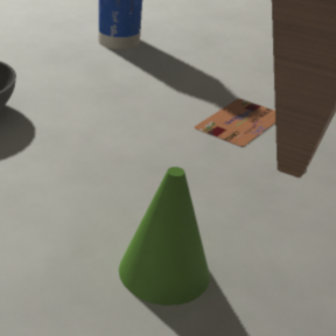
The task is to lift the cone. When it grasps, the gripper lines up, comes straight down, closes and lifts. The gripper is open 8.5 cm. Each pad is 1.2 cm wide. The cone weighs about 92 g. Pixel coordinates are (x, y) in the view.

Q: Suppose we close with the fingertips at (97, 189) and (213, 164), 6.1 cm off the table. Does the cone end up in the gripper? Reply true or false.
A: false
